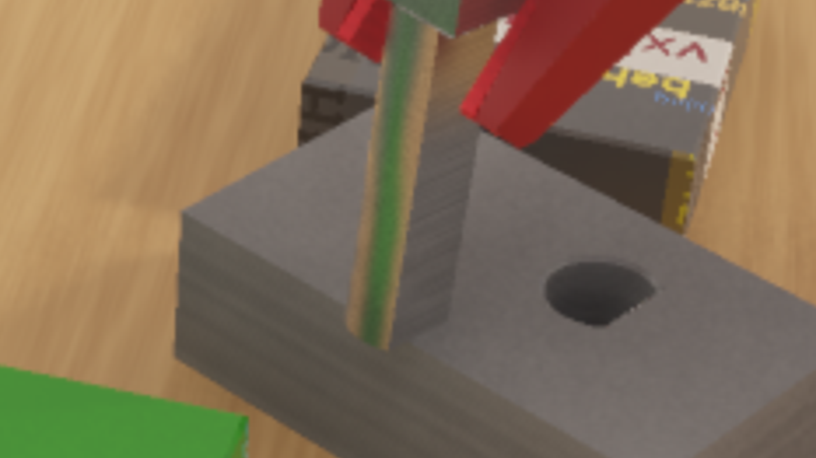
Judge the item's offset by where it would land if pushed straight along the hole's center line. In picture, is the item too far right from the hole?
No
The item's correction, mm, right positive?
21.9 mm
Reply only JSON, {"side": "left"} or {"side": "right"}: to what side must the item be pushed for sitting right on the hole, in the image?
{"side": "right"}
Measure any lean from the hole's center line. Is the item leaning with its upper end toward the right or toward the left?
Its upper end is leaning toward the right.
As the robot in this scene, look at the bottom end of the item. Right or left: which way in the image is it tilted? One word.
left
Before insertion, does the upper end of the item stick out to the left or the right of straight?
right
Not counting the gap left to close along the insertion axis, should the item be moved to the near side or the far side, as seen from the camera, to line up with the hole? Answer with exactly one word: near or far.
far
